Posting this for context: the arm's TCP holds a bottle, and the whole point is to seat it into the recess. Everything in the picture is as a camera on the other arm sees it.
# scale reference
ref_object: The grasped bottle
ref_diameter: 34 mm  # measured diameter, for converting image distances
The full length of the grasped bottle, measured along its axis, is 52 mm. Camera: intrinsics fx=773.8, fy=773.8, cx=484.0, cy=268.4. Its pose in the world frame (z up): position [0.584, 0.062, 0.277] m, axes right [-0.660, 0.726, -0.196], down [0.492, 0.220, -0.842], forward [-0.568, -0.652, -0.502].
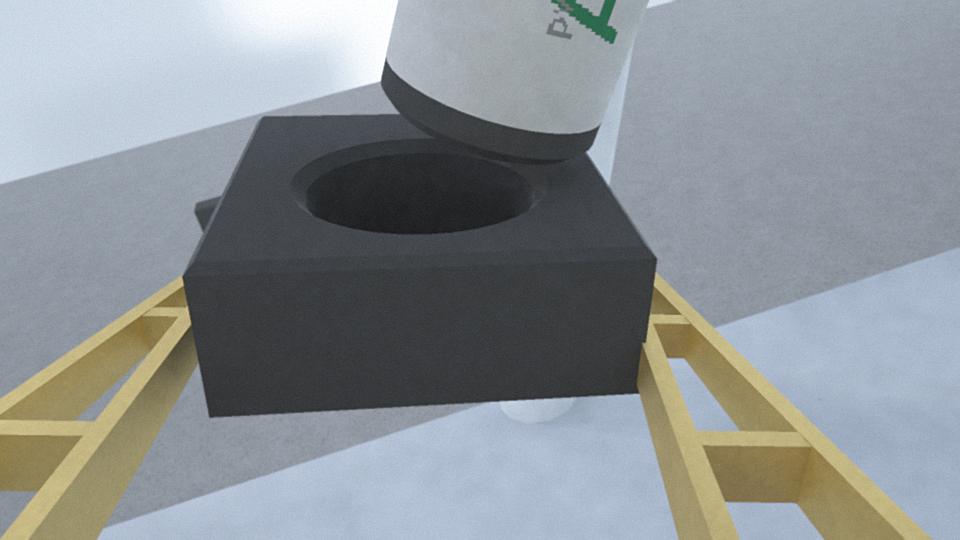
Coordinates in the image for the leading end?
(485, 117)

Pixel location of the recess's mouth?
(420, 179)

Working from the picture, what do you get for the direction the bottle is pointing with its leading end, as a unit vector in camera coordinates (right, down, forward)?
[-0.27, 0.81, 0.51]

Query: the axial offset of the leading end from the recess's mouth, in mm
9 mm

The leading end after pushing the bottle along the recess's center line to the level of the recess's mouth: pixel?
(484, 169)

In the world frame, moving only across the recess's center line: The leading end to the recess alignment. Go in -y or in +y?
-y

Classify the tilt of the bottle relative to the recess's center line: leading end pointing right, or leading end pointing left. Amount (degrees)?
Left, 15 degrees

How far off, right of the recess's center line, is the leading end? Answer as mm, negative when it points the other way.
10

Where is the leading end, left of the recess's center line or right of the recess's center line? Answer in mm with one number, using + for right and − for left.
10

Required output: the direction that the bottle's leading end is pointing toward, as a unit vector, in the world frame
[0.29, -0.36, -0.89]

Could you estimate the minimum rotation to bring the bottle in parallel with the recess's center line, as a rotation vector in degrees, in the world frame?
[14, 7, 2]

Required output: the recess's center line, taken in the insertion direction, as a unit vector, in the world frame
[0.18, -0.12, -0.98]

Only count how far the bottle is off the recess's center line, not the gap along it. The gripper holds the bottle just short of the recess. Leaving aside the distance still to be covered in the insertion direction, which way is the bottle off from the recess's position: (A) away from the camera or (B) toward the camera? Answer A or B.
A

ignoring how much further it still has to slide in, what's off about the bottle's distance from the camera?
it's too far
